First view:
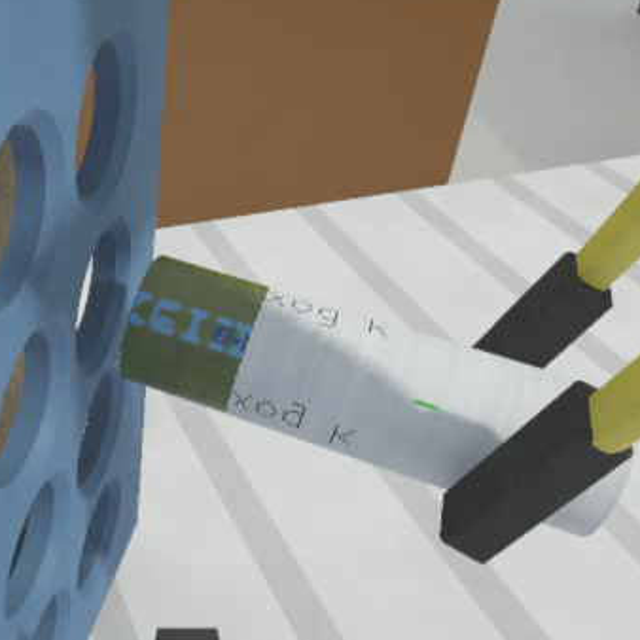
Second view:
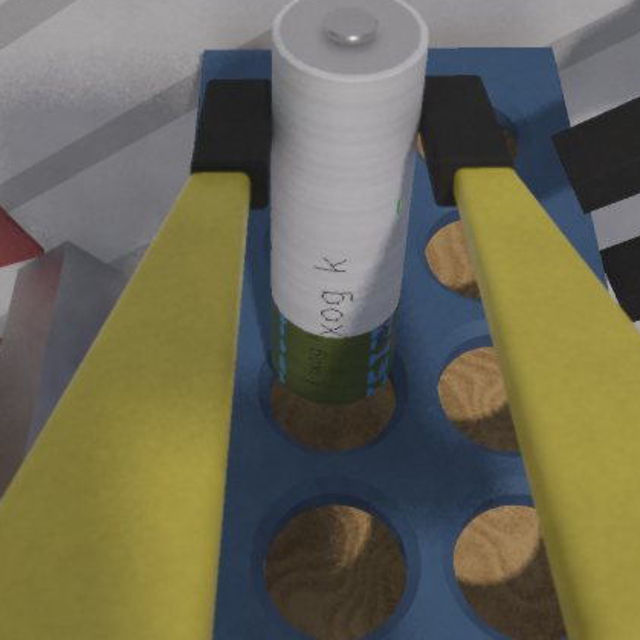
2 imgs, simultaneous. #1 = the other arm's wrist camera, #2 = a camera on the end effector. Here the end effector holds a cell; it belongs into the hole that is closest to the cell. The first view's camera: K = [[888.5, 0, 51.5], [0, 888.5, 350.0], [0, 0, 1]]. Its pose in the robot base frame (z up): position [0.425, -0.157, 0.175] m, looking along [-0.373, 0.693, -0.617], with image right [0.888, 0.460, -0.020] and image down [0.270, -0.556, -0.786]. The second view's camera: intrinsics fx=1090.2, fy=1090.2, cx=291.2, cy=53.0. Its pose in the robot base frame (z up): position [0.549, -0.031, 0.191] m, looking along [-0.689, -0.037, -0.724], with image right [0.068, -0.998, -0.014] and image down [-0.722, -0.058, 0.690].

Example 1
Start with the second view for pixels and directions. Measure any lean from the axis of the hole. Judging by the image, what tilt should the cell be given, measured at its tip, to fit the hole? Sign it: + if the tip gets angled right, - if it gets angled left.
2°
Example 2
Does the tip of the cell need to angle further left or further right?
Further right
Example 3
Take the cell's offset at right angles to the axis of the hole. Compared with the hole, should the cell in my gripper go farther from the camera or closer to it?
It should go closer to the camera.
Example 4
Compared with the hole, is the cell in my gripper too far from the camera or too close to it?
It's too far from the camera.
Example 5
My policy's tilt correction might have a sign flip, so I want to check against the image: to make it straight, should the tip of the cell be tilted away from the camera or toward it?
The tip should be tilted away from the camera.
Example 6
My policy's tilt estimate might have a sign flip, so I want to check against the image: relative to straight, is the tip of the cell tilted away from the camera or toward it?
The tip is tilted toward the camera.
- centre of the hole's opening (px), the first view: (105, 297)
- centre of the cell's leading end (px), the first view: (140, 316)
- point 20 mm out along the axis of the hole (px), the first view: (226, 322)
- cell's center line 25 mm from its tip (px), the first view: (292, 365)
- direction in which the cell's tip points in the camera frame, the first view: [-0.91, -0.31, 0.27]
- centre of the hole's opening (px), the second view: (332, 384)
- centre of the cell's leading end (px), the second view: (331, 353)
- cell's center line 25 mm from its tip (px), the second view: (337, 256)
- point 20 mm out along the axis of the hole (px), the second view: (333, 321)
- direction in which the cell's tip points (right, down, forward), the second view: [-0.01, 0.79, 0.62]
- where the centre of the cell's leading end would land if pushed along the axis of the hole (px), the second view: (331, 372)
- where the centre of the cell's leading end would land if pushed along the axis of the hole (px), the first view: (105, 308)
